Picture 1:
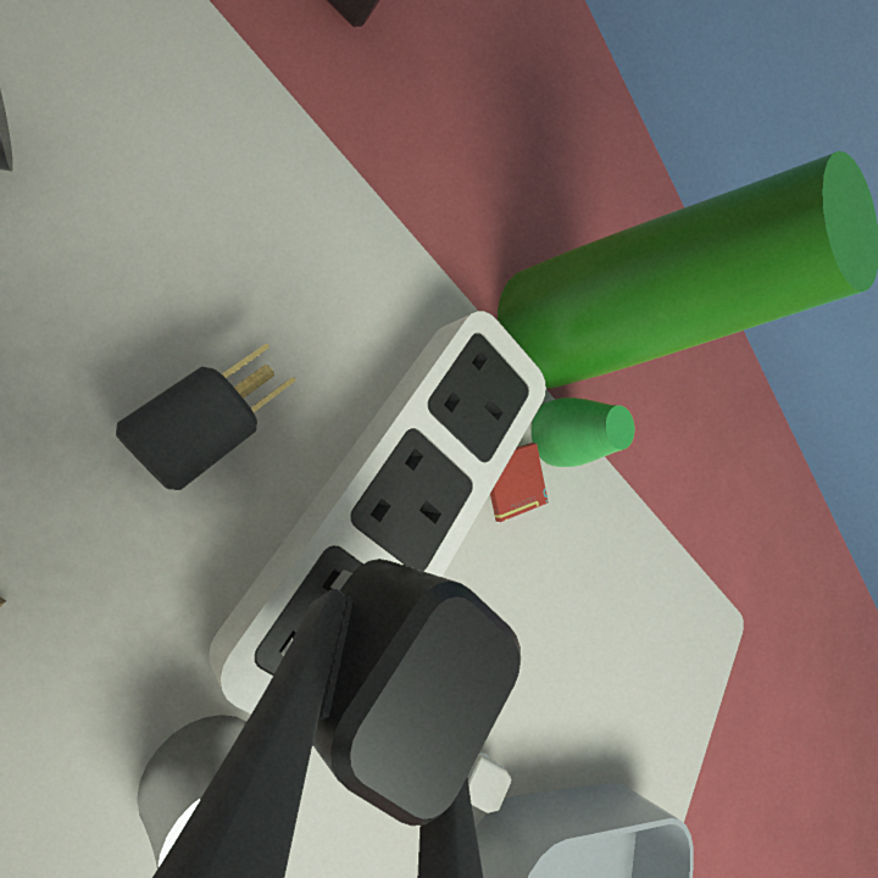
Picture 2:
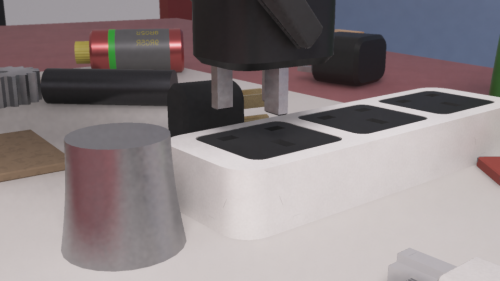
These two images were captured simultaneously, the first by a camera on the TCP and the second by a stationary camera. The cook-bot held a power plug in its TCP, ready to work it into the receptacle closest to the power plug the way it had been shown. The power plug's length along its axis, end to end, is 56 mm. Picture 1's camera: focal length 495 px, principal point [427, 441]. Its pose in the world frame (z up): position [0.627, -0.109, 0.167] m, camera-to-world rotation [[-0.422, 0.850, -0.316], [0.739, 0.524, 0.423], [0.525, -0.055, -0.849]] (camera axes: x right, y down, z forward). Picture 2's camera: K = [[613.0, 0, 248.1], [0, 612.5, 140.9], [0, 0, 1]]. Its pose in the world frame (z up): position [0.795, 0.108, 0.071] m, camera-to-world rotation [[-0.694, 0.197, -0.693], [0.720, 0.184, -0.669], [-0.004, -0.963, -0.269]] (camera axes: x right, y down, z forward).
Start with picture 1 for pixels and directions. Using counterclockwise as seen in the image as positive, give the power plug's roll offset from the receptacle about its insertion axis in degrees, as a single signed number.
-4
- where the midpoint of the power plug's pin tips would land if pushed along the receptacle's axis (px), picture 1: [328, 622]
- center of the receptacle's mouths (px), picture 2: [268, 138]
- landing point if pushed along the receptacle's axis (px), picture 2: [263, 136]

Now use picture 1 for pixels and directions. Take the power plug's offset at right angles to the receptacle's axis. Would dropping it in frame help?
Yes

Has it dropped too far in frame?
No
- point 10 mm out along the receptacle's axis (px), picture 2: [268, 110]
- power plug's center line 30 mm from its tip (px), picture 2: [263, 23]
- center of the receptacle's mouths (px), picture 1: [336, 626]
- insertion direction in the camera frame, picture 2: [0.00, 0.96, 0.27]
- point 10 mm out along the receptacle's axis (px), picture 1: [348, 635]

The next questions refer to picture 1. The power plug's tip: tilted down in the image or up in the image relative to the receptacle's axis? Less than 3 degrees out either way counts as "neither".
neither
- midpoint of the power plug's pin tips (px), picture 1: [340, 630]
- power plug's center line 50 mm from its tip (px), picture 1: [428, 692]
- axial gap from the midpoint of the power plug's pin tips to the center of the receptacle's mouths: 10 mm
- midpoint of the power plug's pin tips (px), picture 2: [263, 109]

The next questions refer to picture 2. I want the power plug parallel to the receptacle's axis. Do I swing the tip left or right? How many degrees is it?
0 degrees
